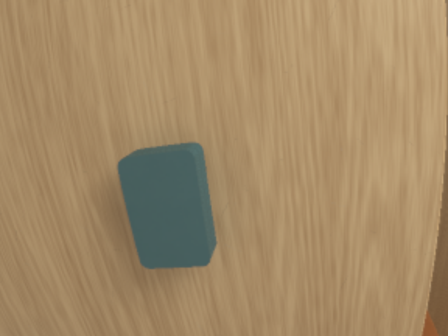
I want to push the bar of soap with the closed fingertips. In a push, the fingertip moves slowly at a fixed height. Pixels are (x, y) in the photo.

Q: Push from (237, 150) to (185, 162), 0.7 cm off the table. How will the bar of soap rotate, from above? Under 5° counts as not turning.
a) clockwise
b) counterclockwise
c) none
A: b

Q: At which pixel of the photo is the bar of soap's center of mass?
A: (169, 207)
